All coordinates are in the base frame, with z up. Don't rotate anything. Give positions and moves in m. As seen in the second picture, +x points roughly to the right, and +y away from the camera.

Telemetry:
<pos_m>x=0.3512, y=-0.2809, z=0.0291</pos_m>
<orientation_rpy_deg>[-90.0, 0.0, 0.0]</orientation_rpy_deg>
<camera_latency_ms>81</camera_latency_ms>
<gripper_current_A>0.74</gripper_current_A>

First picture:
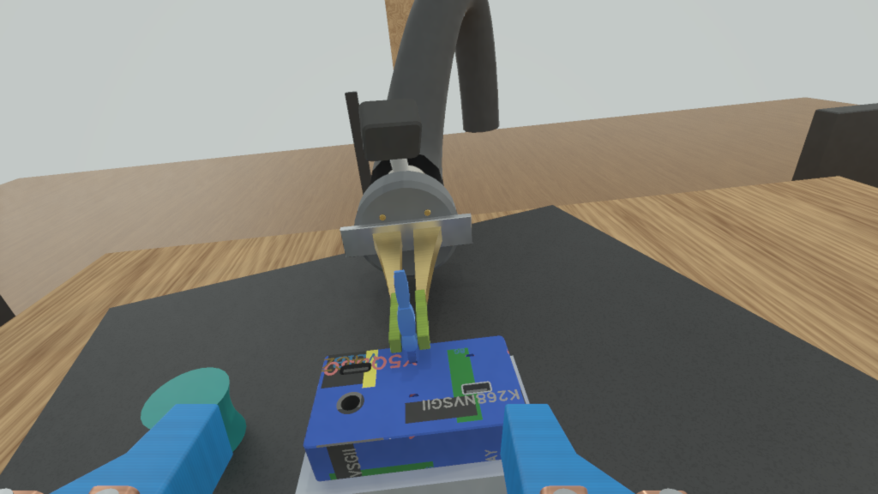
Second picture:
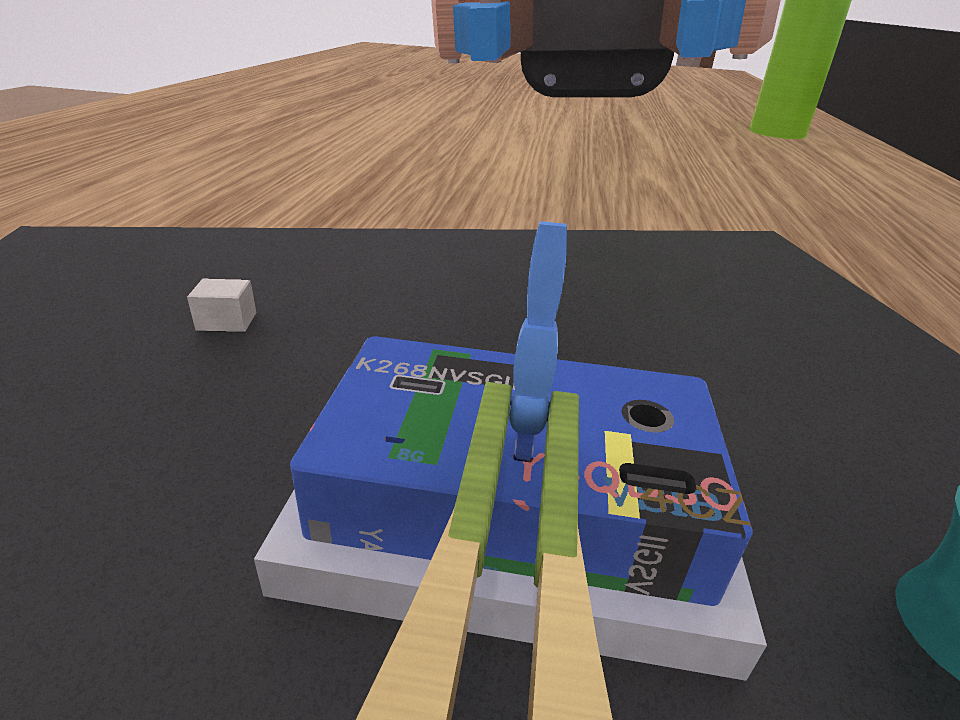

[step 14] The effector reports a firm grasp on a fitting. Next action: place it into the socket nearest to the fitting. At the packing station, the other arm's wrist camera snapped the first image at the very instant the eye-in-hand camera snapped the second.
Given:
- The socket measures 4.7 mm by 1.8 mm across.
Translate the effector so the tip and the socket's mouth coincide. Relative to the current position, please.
x=0.0000, y=0.0000, z=-0.0002
